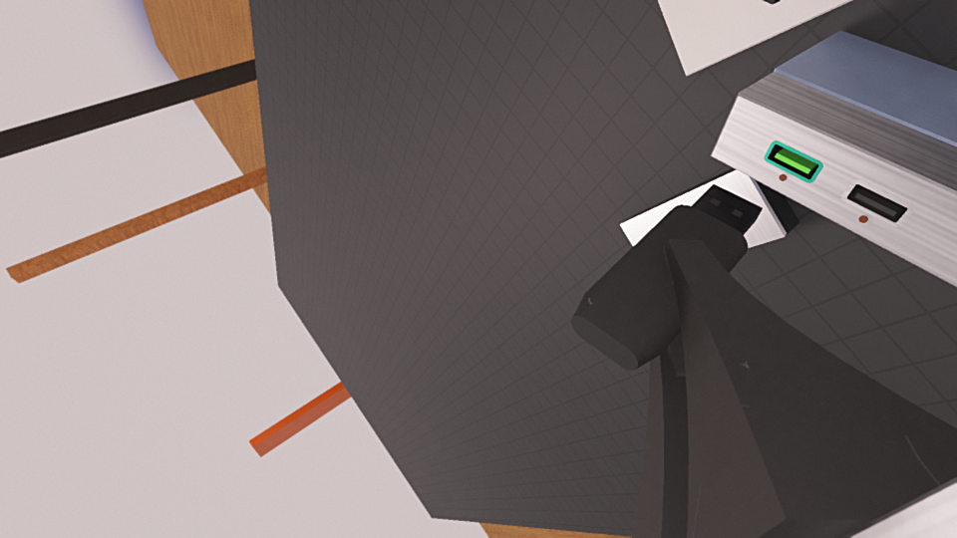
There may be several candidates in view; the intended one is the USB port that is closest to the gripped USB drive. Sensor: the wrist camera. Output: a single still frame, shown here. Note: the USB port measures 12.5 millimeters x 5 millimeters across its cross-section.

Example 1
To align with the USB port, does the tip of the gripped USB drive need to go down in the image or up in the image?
Down

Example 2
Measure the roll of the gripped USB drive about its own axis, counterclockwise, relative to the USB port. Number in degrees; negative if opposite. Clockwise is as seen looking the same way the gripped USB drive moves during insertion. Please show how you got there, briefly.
Across its tip, its midline runs from (710, 189) to (759, 214)
Matched to the USB port, that would run from (710, 189) to (759, 214)
So it's rolled about 0°
Answer: 0

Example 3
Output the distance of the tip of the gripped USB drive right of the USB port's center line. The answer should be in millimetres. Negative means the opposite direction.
+1.5

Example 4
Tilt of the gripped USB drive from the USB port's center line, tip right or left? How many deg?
5° left

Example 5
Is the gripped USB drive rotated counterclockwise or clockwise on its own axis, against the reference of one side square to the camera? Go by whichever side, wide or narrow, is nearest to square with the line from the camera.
Counterclockwise

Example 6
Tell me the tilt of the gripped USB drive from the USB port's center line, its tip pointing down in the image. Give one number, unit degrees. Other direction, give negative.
-5

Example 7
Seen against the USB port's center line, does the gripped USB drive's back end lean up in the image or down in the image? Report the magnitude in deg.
5° down
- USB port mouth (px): (792, 161)
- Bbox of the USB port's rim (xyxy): [766, 143, 819, 180]
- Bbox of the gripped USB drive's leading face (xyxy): [707, 182, 763, 221]
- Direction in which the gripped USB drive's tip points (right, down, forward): [0.69, -0.56, 0.45]
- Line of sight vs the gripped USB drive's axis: 40°

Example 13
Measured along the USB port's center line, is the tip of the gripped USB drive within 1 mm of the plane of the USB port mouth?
No
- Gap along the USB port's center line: 36.9 mm
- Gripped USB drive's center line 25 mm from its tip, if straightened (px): (671, 250)
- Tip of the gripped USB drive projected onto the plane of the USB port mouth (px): (807, 145)
